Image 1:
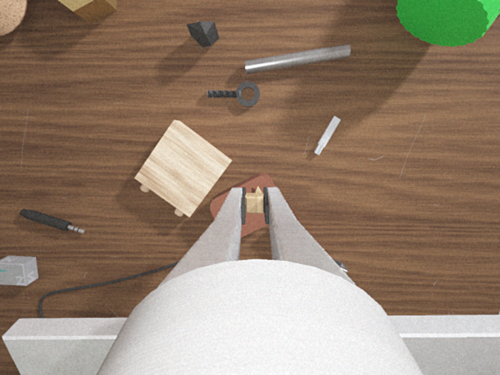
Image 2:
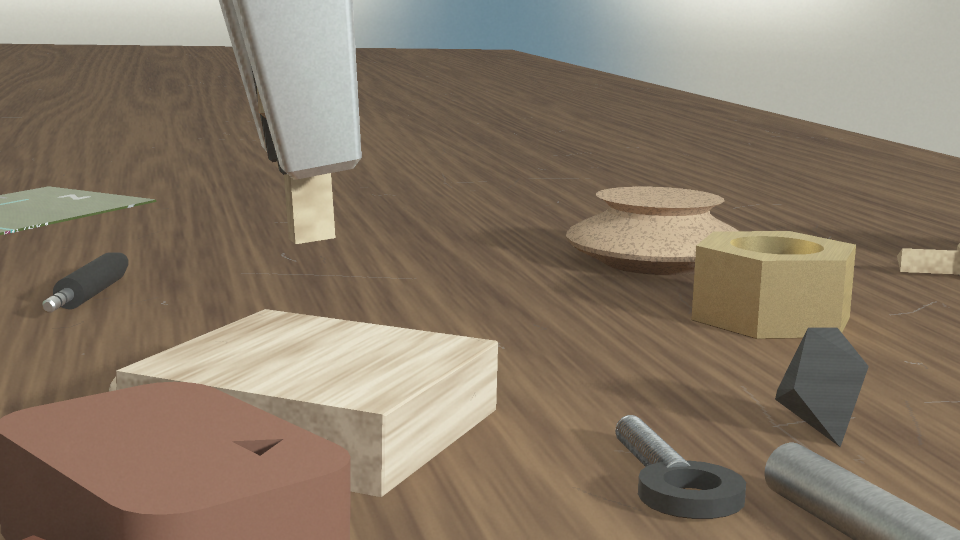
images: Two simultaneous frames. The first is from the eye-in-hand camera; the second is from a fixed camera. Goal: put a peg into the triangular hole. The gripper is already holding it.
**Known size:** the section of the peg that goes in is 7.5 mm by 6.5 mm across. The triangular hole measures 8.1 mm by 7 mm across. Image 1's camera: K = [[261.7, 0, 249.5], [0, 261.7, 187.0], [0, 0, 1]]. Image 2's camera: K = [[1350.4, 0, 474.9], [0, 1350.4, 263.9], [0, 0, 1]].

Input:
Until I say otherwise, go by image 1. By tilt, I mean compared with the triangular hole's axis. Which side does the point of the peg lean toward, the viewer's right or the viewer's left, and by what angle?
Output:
The viewer's right, 6°
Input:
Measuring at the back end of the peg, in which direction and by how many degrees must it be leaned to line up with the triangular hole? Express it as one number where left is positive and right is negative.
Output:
-6°
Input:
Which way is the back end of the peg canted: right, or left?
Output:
It's canted left.
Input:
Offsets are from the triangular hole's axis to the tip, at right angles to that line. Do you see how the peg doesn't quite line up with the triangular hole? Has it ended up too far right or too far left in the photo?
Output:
It's ended up too far right.
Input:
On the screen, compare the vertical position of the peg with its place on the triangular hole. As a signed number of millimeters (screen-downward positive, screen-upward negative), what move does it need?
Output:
+7 mm
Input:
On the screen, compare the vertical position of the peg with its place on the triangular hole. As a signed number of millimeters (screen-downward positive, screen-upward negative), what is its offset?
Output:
-7 mm
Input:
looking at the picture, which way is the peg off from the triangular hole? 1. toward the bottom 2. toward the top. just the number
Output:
2
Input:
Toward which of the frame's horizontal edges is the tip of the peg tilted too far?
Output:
Toward the top edge
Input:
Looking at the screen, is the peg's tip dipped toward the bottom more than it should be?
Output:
No
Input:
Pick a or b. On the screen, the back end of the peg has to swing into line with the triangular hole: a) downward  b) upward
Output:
b
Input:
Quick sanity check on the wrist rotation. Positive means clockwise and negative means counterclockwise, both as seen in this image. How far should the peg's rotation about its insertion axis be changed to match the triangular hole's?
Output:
-26°
